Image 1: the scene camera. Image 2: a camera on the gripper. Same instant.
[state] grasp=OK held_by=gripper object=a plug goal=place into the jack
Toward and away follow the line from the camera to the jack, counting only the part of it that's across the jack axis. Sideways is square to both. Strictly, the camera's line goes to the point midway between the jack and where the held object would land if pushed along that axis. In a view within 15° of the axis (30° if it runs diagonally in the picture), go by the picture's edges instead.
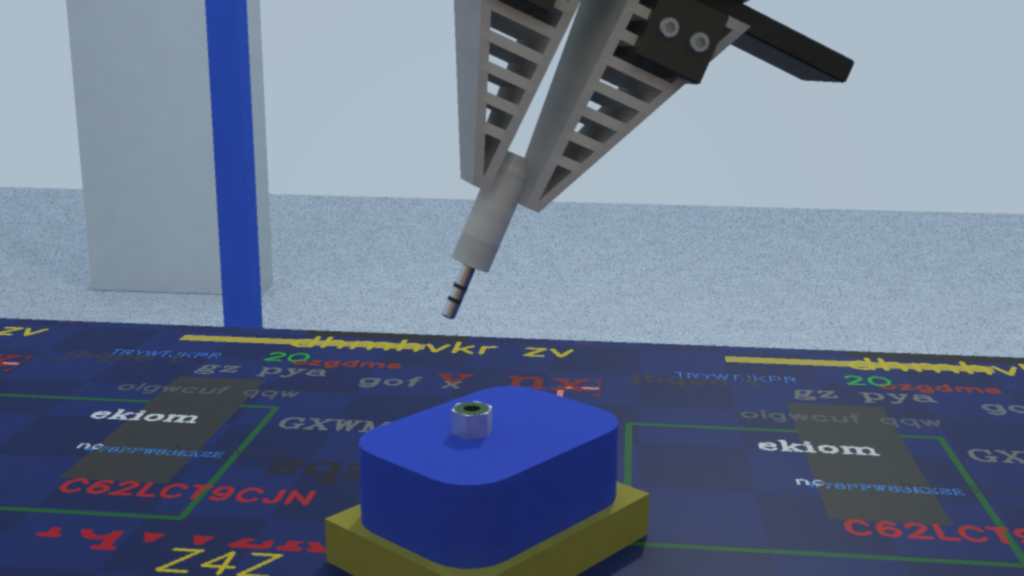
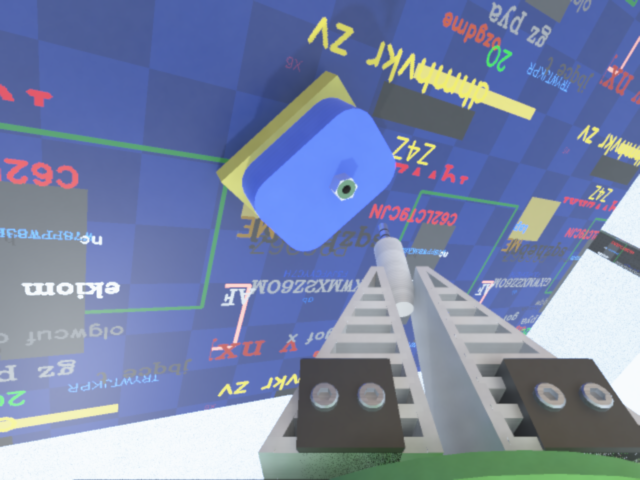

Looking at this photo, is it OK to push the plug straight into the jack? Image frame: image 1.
Not yet. Swing the plug's back end 23.1° to the left and 7.6° nearer to the camera, pivoting on its tip. Move the plug 5.8 mm to the right and 5.9 mm nearer to the camera. Then slide it straight in.
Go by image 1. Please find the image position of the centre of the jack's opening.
[471, 408]
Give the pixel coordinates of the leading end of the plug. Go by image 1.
[447, 317]
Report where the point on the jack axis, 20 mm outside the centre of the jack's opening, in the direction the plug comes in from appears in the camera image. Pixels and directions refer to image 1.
[471, 329]
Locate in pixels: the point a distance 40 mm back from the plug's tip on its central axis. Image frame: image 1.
[512, 165]
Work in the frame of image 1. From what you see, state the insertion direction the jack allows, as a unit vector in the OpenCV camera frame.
[-0.01, 0.97, 0.25]
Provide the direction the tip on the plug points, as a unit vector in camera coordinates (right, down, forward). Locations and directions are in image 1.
[-0.39, 0.91, 0.09]
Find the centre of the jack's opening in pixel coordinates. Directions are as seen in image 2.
[346, 189]
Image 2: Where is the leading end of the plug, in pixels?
[382, 225]
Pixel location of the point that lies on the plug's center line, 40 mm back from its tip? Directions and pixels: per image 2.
[400, 302]
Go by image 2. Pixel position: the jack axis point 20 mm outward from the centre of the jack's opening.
[371, 211]
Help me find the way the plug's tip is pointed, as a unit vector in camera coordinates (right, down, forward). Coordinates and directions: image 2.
[0.00, -0.60, 0.80]
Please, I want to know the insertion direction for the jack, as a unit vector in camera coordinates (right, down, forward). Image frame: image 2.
[-0.41, -0.51, 0.76]
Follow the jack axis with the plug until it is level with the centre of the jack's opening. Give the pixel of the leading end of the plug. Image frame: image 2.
[355, 201]
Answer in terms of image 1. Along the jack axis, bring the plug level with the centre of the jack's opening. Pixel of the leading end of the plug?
[447, 400]
